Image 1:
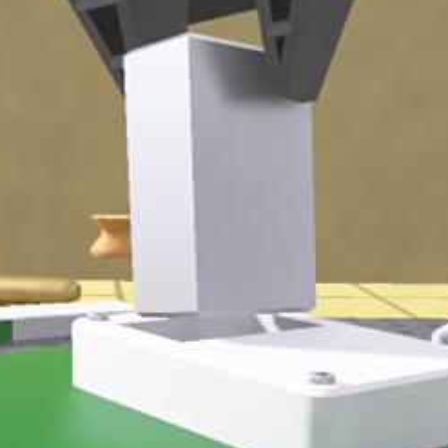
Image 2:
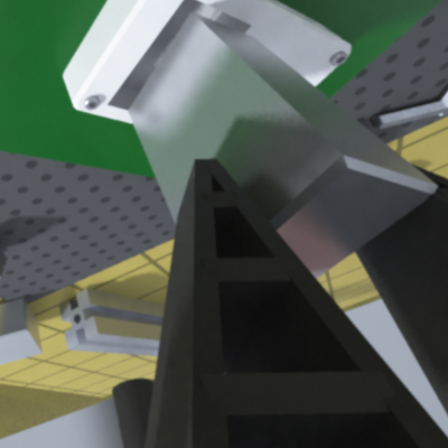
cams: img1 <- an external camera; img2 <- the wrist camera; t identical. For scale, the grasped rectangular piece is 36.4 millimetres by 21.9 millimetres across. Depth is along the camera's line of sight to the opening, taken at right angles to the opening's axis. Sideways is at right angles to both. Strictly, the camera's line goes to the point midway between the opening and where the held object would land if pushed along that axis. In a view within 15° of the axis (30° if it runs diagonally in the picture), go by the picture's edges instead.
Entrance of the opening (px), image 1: [220, 324]
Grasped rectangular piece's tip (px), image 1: [227, 315]
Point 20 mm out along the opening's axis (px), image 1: [222, 238]
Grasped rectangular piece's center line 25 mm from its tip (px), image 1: [223, 205]
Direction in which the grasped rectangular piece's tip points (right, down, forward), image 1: [0.03, 1.00, 0.08]
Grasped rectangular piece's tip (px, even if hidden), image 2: [185, 73]
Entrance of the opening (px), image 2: [175, 67]
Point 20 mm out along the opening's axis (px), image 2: [208, 109]
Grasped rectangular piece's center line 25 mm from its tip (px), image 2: [223, 124]
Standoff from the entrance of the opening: 2.6 mm
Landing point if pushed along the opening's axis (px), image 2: [181, 68]
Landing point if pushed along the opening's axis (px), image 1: [227, 326]
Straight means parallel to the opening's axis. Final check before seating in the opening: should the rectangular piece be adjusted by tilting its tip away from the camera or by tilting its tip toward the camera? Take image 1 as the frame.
It should be adjusted by tilting its tip 8.8° away from the camera.
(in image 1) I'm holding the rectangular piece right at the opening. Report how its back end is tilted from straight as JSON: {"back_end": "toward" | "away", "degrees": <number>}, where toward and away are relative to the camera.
{"back_end": "away", "degrees": 8.8}
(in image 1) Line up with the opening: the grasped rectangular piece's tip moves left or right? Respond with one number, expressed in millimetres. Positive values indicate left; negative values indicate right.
1.5
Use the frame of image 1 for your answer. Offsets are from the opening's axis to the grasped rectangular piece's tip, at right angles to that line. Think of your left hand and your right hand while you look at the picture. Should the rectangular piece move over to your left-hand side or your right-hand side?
It should move over to the left-hand side.
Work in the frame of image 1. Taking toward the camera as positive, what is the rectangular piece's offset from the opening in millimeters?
1.9 mm
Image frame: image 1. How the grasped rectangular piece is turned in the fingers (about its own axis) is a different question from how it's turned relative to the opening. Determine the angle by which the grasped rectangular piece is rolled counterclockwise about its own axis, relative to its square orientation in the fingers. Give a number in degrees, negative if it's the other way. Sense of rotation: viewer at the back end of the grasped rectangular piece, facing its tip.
-22.4
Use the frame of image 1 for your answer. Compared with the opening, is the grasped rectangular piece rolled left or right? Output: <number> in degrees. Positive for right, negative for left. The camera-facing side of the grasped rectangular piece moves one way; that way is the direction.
3.5
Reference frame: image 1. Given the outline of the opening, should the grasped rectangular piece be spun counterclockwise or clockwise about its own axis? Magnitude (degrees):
3.5° clockwise
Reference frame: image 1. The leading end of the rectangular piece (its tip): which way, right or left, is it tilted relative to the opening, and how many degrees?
Right, 3.3°
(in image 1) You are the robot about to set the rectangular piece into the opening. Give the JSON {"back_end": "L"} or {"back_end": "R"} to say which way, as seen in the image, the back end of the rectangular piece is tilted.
{"back_end": "L"}
